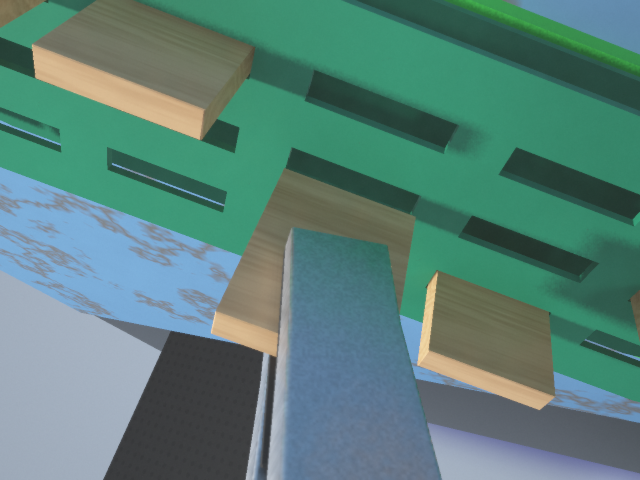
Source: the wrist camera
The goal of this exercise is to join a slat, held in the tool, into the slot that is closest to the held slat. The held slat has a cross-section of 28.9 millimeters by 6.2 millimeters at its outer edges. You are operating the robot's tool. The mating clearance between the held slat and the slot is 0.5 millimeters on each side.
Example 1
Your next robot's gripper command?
It's lined up and straight, so guide it straight in.
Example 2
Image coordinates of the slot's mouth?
(351, 183)
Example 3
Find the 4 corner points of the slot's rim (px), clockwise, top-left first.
(291, 146), (421, 196), (409, 219), (284, 172)
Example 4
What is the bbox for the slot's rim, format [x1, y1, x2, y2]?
[284, 146, 421, 219]
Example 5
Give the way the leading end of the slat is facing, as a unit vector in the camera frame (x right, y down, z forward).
[0.21, -0.67, 0.72]
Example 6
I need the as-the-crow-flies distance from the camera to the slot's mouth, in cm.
12.2 cm
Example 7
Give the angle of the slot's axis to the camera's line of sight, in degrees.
38 deg
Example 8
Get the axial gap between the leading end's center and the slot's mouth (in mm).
7 mm
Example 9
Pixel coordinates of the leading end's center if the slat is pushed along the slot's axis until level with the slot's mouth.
(352, 184)
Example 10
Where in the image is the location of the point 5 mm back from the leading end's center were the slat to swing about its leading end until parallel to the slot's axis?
(341, 217)
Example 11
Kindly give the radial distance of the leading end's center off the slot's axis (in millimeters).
0 mm
